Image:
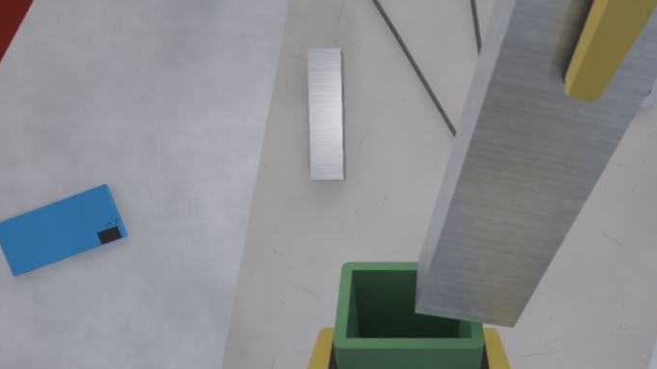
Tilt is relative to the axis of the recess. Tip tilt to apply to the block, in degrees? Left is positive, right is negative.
-10°
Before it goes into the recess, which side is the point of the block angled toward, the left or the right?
It's angled toward the left.
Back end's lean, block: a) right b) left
a
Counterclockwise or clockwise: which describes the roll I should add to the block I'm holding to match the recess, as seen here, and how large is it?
Counterclockwise, 3°.
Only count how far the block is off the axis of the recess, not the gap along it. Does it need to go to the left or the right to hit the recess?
left
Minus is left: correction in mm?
-12.1 mm
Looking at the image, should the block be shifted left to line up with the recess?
Yes
